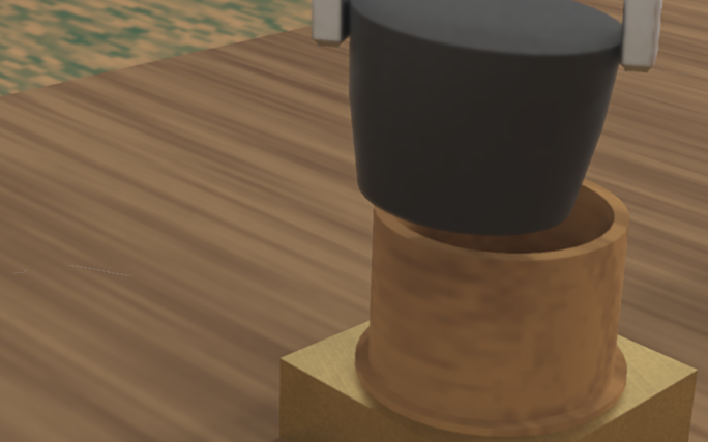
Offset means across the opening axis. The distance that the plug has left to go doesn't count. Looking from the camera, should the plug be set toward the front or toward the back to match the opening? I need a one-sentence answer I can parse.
It should be set toward the back.
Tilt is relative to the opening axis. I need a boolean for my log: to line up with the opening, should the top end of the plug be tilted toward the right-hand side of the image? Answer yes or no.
no
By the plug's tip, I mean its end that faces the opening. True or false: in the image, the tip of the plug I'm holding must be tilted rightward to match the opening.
True
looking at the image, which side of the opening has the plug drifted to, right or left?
left
